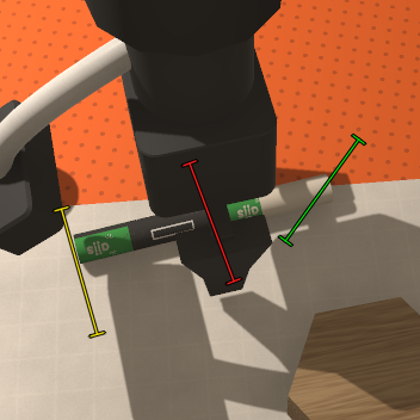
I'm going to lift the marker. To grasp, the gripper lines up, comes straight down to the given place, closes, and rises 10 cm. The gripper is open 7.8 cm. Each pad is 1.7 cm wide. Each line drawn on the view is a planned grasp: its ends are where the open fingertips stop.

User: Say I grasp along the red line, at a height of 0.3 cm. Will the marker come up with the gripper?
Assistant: Yes
